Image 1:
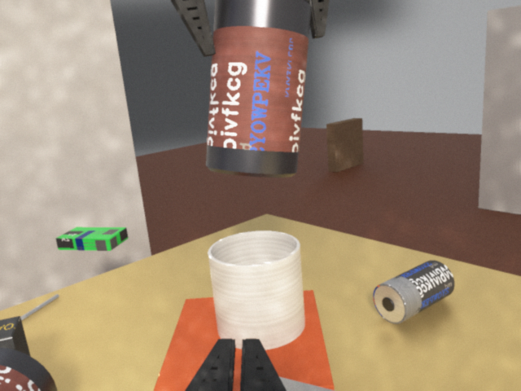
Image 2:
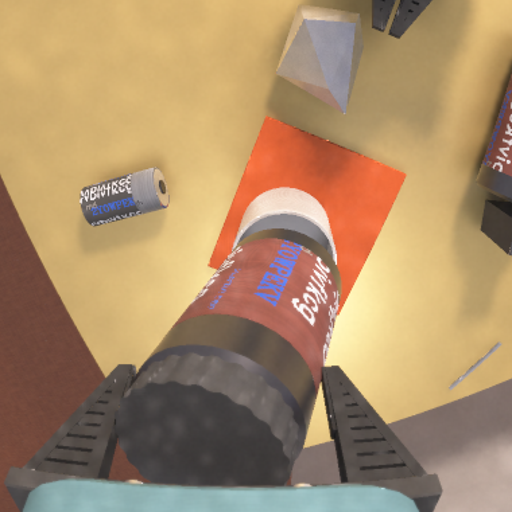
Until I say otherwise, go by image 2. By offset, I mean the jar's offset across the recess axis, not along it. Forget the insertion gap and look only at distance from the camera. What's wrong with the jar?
Too close to the camera.

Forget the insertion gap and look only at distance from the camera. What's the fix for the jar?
Move it away from the camera.

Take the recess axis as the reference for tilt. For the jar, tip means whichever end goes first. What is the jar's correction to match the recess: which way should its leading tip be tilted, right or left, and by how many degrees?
Left, 10.9 degrees

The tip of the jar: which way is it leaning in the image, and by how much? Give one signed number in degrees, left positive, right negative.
-10.9°

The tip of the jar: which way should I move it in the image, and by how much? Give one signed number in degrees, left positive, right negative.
10.9°

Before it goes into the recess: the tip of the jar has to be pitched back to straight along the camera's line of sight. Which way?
Away from the lens
